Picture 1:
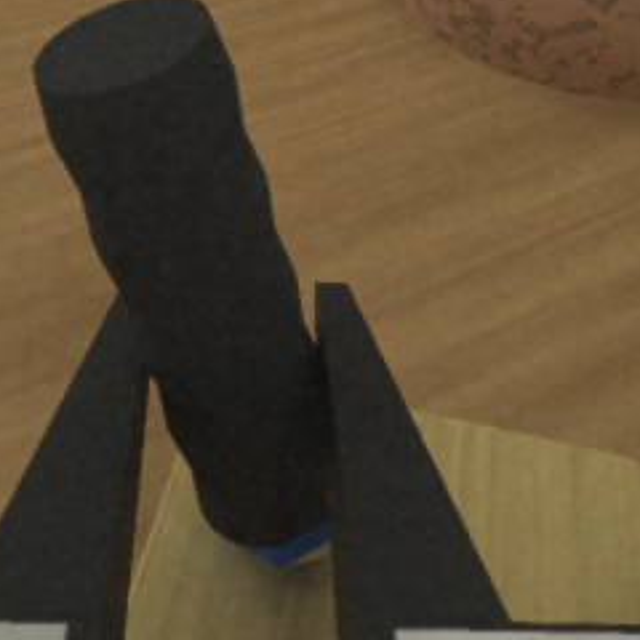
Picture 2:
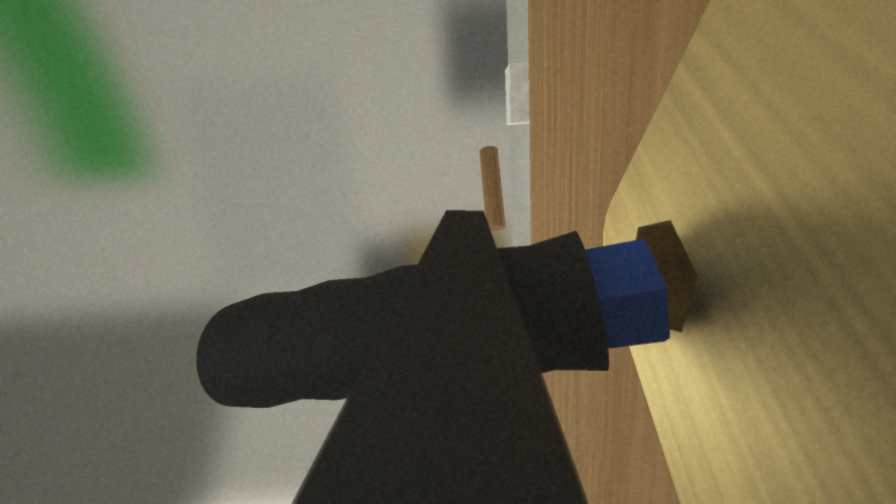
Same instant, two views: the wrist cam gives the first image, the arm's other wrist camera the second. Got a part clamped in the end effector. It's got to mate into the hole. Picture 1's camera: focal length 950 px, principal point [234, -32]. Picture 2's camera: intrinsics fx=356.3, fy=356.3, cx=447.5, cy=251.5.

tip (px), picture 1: [287, 510]
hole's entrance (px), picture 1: [290, 504]
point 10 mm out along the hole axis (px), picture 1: [291, 446]
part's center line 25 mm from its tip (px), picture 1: [227, 340]
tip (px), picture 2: [649, 288]
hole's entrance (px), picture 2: [657, 275]
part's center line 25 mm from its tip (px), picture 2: [447, 320]
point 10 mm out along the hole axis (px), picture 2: [574, 280]
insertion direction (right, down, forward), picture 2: [1.00, -0.07, -0.03]
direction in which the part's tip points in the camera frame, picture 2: [0.95, -0.19, -0.24]
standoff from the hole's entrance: 1.6 mm
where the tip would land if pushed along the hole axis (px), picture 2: [663, 287]
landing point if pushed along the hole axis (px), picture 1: [286, 519]
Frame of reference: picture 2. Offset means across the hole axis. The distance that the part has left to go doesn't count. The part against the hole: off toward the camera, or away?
toward the camera
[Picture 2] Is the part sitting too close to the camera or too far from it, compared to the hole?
Too close
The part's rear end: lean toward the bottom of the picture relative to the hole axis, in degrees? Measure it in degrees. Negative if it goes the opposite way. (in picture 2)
6
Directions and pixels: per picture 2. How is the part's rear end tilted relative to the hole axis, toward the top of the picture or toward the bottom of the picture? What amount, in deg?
6 degrees down
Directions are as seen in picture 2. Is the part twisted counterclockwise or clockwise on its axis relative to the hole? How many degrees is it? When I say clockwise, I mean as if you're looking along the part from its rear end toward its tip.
5 degrees counterclockwise
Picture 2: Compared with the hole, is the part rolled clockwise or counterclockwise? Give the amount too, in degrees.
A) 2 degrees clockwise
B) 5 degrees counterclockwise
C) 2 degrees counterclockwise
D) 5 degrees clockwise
B
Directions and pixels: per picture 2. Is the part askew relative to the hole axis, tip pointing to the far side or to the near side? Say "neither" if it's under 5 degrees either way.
near side
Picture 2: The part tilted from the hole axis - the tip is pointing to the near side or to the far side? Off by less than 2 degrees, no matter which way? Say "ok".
near side
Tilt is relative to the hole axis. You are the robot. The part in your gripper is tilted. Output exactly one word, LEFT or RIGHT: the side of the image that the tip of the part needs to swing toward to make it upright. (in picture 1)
LEFT
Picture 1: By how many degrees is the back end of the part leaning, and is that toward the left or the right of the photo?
14°, toward the left.
